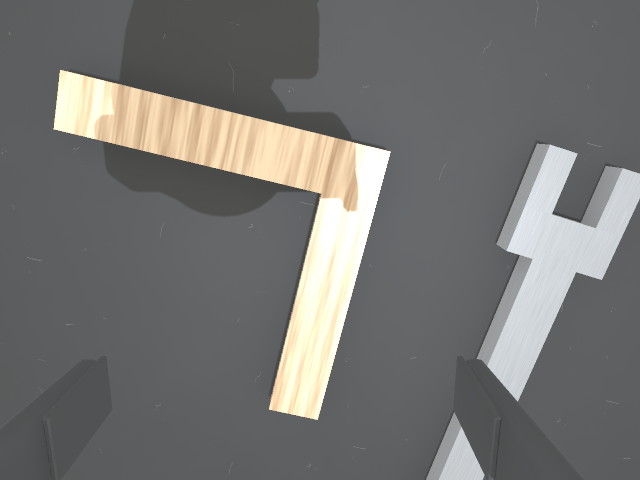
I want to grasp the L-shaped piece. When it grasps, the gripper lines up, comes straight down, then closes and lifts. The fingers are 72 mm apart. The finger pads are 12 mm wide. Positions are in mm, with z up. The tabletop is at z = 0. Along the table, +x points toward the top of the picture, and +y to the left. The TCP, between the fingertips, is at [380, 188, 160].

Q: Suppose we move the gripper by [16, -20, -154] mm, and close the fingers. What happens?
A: It's held firmly, and lifts cleanly.

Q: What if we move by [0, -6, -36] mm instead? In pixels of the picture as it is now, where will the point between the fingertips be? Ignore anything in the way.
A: [312, 316]

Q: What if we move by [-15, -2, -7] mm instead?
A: [293, 426]

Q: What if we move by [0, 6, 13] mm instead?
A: [246, 420]

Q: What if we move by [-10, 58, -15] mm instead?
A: [51, 389]
